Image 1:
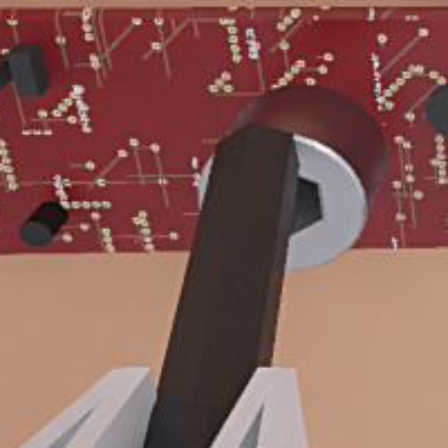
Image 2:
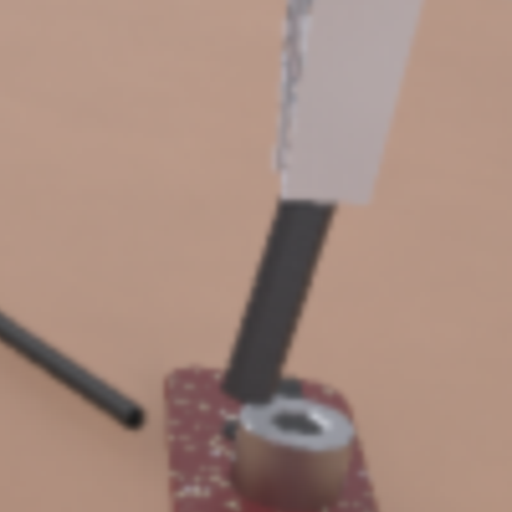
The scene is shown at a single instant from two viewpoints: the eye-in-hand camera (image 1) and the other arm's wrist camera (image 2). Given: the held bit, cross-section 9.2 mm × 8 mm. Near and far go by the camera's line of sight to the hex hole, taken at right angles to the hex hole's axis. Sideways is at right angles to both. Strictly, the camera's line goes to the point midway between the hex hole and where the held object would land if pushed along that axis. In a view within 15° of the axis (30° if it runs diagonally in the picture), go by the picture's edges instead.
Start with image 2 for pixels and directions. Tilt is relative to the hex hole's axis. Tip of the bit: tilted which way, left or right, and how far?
7° to the left
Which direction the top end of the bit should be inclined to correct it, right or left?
It should be inclined to the left.
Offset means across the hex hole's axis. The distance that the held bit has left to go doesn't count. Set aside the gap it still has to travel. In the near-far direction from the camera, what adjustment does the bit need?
Move it farther from the camera.
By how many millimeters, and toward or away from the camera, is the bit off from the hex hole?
1.8 mm toward the camera.
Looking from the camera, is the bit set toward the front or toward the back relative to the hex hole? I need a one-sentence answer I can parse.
It is set toward the front.
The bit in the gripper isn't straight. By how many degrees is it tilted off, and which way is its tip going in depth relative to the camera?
11°, tip toward the camera
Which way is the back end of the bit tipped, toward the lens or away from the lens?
Away from the lens
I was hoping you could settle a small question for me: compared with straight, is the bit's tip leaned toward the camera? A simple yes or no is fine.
Yes
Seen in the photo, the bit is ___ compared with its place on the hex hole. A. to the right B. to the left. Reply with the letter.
B
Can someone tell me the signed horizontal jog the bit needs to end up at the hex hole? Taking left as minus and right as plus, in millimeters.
+9.3 mm
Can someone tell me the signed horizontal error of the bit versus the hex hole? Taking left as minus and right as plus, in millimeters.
-9.3 mm
